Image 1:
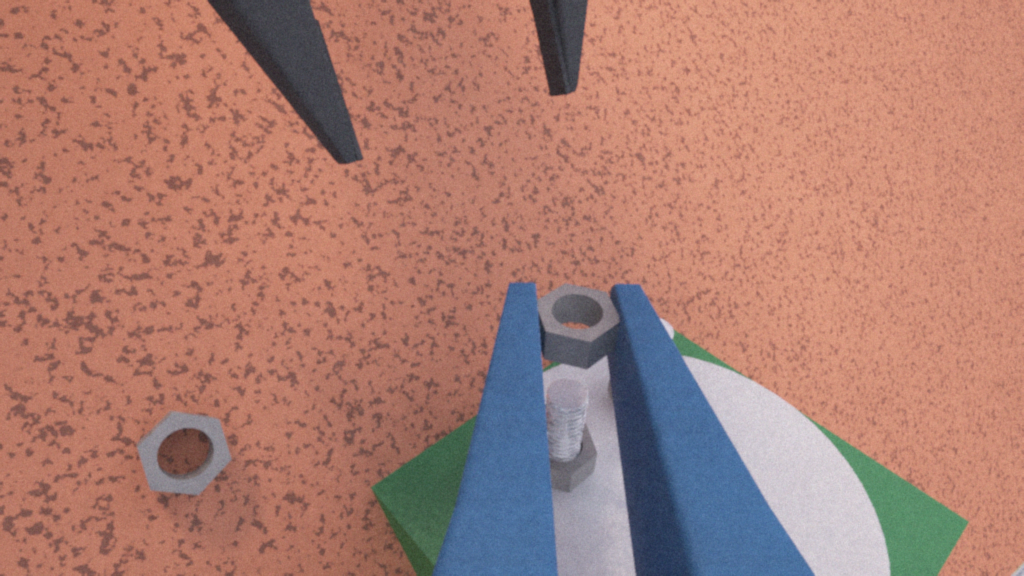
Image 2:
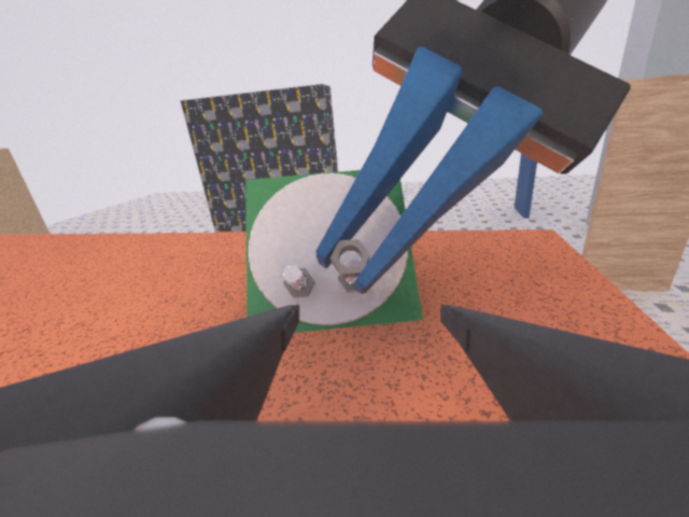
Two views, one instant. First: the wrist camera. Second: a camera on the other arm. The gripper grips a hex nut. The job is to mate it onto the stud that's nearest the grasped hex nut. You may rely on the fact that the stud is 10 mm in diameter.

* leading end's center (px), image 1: (574, 339)
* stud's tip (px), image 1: (567, 393)
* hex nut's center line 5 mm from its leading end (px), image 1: (576, 323)
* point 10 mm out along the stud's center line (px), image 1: (571, 363)
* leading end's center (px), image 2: (350, 261)
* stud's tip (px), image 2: (352, 267)
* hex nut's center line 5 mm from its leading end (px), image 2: (350, 258)
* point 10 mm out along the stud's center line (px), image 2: (352, 262)
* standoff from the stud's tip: 16.1 mm
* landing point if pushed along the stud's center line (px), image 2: (350, 269)
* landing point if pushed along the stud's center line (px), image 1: (568, 388)

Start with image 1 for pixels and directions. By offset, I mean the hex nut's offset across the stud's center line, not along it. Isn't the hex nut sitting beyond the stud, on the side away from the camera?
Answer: Yes

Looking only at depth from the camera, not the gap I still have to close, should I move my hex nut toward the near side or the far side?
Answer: Toward the near side.

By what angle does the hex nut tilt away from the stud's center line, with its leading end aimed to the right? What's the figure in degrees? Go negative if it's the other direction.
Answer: 0
